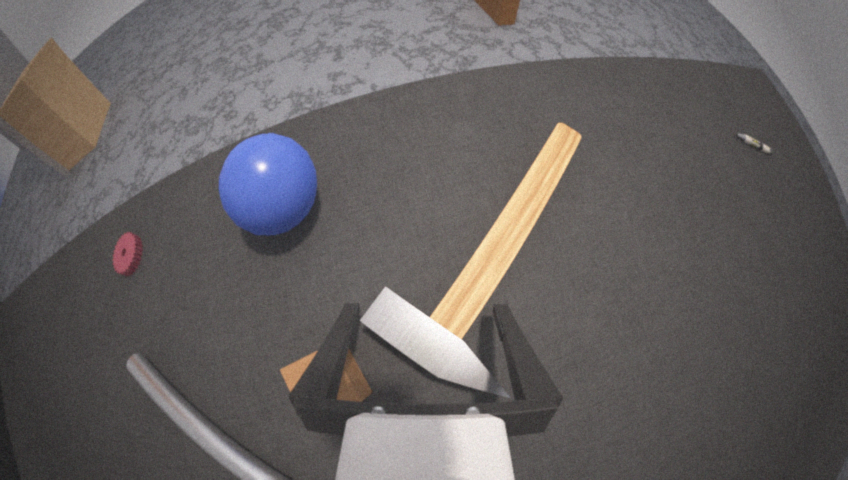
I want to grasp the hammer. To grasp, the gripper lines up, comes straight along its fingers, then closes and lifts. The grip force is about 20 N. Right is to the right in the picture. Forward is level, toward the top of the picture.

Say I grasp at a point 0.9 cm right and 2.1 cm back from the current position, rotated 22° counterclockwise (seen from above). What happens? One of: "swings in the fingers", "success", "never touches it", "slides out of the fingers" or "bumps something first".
slides out of the fingers
